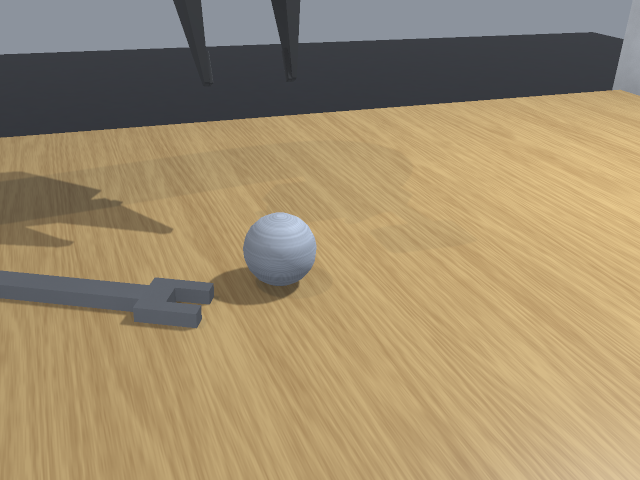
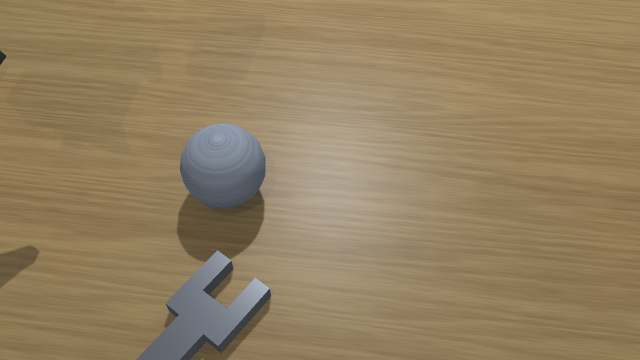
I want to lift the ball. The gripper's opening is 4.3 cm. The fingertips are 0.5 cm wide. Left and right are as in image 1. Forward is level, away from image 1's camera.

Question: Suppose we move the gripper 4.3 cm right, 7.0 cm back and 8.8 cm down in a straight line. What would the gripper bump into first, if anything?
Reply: The ball
